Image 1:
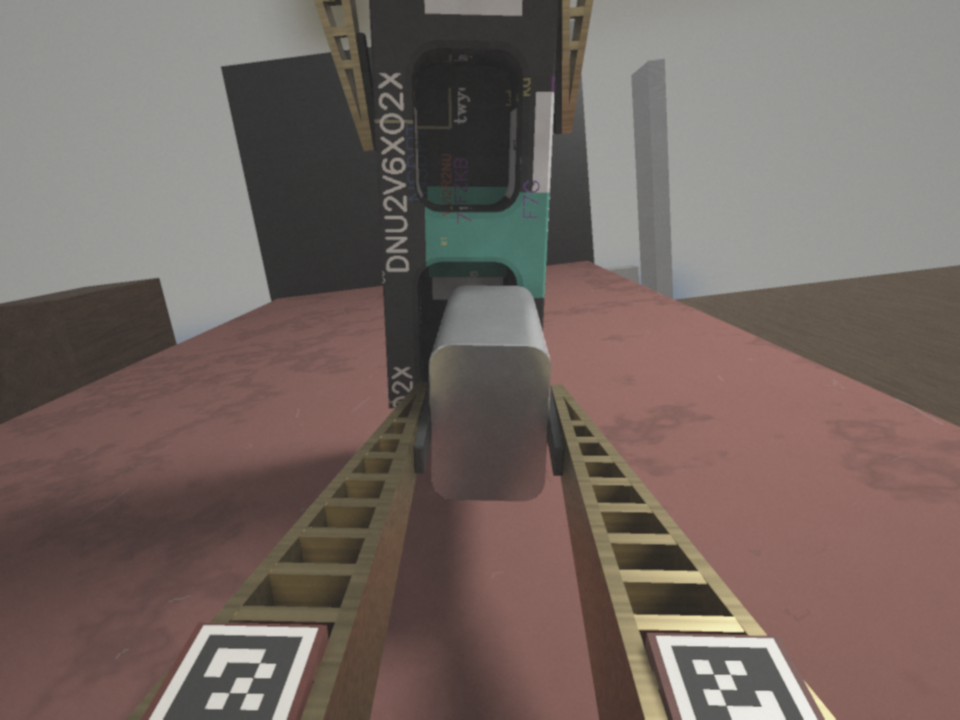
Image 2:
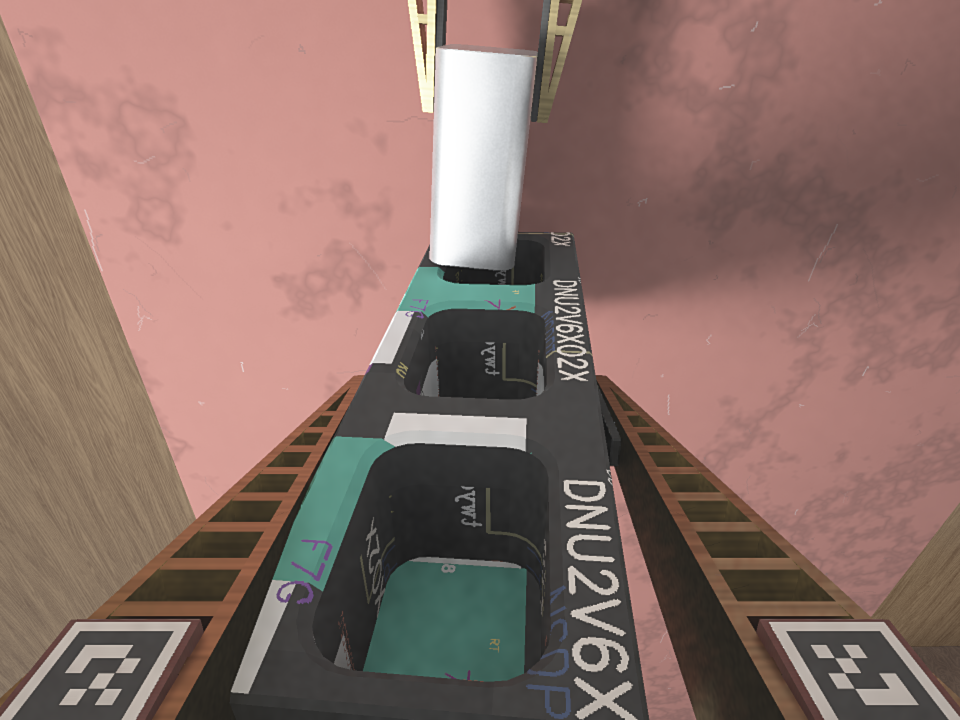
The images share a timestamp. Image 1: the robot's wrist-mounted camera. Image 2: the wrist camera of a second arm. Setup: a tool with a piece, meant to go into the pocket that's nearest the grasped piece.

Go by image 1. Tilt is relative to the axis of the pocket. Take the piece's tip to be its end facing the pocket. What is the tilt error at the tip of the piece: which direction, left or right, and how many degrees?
Right, 5°
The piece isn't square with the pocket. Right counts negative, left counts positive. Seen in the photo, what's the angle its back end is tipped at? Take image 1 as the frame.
5°
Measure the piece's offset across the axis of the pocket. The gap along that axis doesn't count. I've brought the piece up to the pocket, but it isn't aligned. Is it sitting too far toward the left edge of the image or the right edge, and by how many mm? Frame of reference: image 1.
The right edge, 7.2 mm
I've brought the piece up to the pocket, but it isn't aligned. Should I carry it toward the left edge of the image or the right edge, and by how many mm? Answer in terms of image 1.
The left edge, 7.2 mm
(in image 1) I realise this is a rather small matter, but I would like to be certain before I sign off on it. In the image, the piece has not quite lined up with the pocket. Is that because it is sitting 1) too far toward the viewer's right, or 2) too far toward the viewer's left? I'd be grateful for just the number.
1
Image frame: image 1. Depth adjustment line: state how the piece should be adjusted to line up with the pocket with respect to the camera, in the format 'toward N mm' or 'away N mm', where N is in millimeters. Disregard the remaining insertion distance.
toward 6.9 mm
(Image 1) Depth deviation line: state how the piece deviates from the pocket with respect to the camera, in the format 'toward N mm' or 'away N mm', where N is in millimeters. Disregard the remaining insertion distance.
away 6.9 mm
